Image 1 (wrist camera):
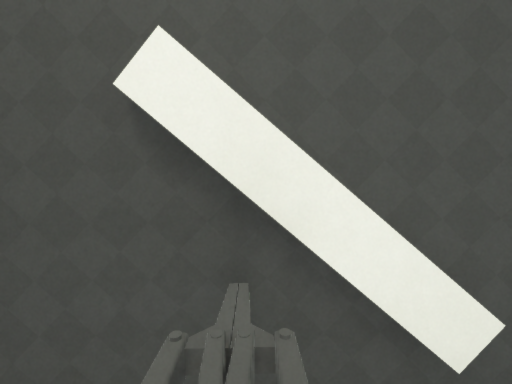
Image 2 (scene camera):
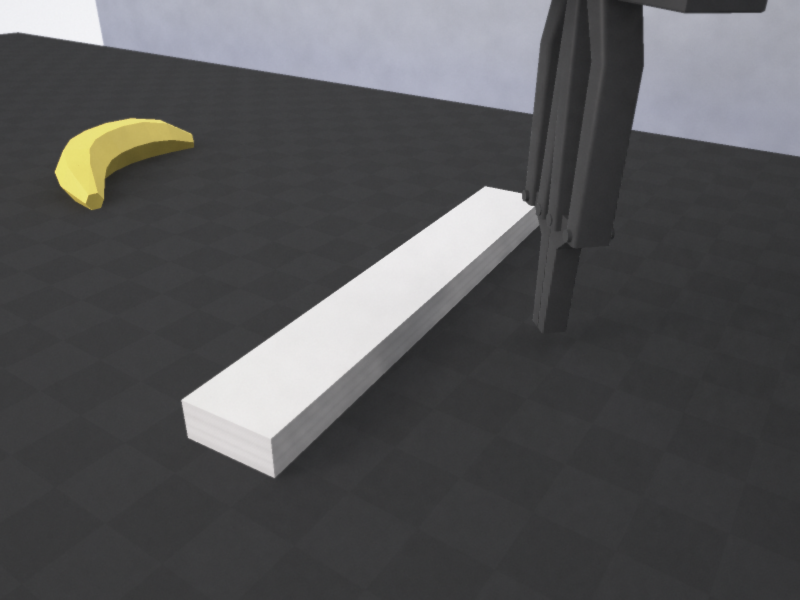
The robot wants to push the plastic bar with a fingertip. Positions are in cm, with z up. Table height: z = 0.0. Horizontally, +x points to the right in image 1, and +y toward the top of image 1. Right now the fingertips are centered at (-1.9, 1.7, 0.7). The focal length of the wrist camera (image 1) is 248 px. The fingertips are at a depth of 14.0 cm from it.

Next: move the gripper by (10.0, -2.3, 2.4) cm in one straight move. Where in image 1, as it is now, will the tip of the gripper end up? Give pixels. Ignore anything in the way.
(445, 361)

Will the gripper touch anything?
No
